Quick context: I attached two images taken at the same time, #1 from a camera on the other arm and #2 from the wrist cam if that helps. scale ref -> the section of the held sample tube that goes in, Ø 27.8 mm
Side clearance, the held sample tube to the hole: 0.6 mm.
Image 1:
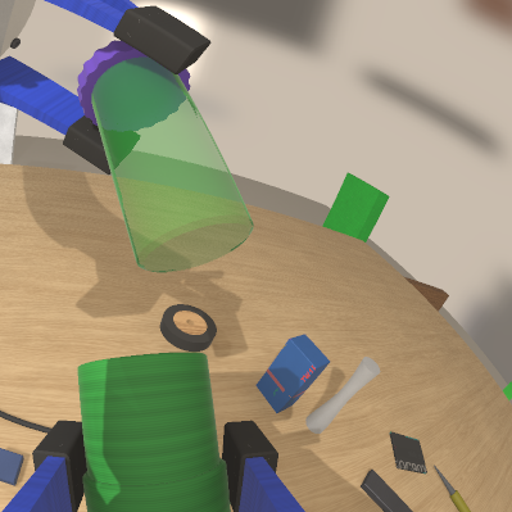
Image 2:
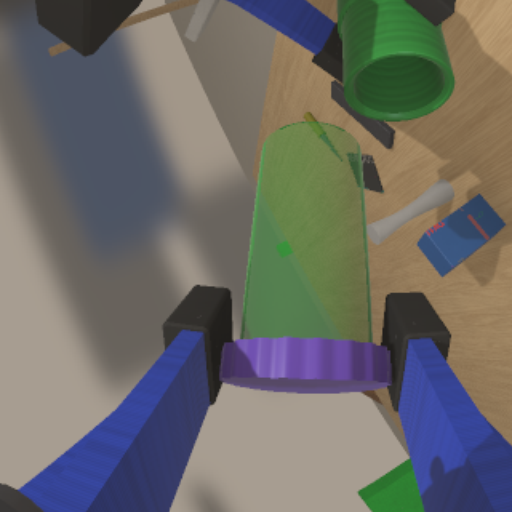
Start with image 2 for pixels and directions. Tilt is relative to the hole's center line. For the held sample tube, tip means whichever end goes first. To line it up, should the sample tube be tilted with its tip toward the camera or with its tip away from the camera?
Tilt it 11° with its tip toward the camera.

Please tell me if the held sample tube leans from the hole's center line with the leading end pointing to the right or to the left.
Left
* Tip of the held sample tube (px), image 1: [197, 250]
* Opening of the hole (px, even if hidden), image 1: [142, 362]
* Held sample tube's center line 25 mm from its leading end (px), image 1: [165, 163]
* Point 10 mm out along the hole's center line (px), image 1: [138, 327]
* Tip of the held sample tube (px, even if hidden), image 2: [311, 153]
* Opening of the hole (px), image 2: [399, 91]
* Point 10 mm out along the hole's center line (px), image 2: [403, 118]
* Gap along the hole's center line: 21 mm
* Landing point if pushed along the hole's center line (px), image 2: [313, 94]
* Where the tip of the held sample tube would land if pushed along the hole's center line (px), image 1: [212, 343]

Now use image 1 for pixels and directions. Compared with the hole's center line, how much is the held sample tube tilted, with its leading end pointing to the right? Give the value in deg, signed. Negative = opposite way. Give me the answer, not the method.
10
